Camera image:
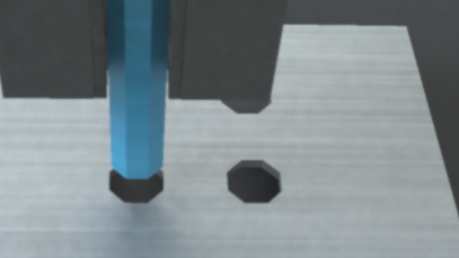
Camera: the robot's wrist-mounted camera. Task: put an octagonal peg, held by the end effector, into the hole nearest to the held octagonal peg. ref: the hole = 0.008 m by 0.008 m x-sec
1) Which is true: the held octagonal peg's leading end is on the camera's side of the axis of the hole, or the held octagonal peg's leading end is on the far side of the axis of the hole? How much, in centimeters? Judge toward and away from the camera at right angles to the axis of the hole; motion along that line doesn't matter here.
0.00 cm
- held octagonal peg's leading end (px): (137, 159)
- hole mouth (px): (136, 180)
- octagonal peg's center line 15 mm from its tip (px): (137, 86)
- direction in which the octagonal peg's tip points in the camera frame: [-0.04, 0.63, 0.77]
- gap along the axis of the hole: 0.50 cm
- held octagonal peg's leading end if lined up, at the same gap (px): (136, 159)
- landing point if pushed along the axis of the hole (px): (136, 181)
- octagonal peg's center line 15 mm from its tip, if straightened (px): (137, 86)
